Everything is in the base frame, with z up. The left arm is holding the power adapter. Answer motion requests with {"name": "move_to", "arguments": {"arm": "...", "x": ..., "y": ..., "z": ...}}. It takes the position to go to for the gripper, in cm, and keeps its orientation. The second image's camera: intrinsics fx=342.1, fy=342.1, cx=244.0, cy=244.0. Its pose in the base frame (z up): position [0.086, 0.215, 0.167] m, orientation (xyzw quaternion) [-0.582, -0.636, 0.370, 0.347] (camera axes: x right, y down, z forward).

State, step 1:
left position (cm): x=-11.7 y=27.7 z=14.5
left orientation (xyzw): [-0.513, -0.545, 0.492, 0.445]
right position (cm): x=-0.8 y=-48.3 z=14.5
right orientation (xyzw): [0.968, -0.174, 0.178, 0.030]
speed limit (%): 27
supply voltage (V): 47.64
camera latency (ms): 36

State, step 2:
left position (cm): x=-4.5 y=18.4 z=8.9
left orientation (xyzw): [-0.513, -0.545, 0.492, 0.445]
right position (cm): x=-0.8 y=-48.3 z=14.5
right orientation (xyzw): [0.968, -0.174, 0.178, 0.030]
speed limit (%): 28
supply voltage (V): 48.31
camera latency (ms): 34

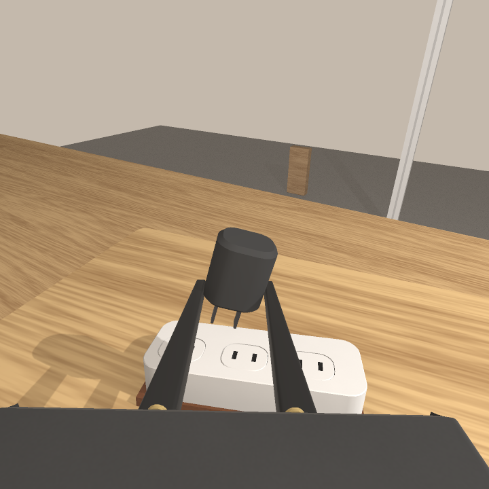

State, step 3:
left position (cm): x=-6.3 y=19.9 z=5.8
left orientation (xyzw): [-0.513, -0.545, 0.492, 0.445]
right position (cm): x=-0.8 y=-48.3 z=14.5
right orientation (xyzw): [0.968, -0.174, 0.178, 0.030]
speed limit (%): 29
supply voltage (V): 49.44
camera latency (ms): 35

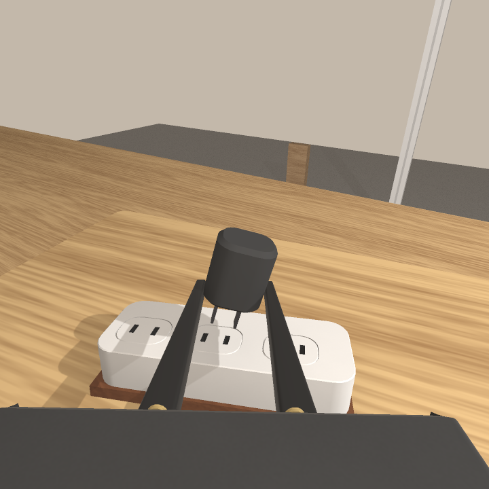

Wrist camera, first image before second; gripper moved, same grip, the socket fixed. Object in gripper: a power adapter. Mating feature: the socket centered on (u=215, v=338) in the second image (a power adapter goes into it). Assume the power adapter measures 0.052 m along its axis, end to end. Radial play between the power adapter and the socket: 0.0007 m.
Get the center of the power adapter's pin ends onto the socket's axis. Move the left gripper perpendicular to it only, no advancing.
{"name": "move_to", "arguments": {"arm": "left", "x": -6.2, "y": 19.5, "z": 5.8}}
